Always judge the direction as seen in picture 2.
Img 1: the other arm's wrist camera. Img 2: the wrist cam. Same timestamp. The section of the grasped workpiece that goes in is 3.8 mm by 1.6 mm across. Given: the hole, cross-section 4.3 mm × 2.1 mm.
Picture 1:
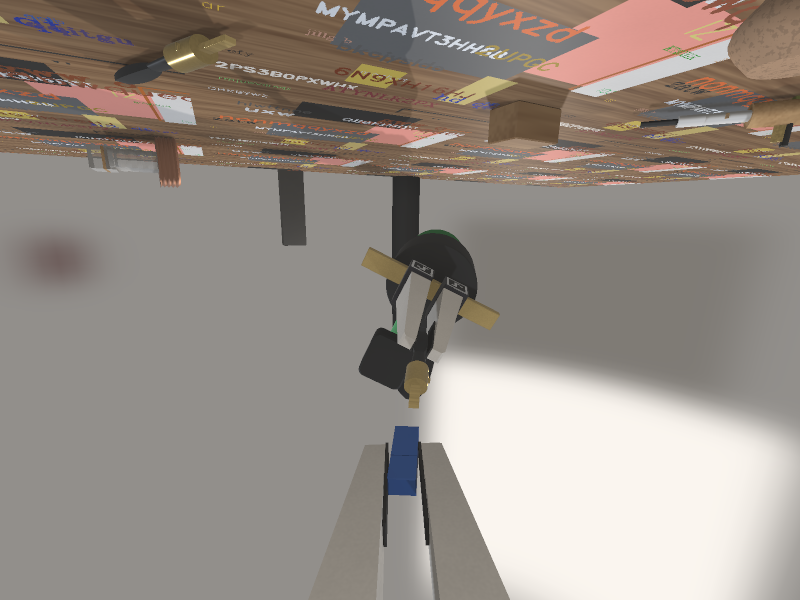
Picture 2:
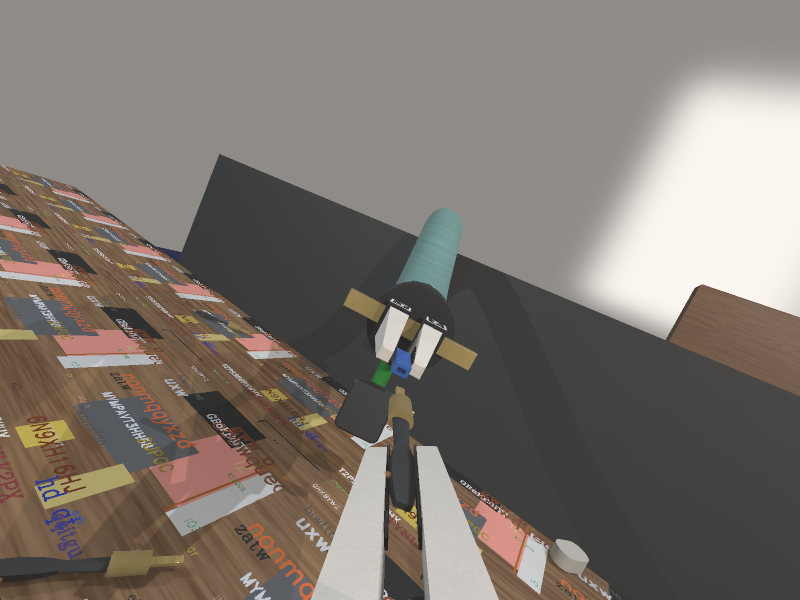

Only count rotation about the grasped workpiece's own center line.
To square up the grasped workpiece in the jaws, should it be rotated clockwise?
No
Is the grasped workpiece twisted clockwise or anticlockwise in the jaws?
Clockwise
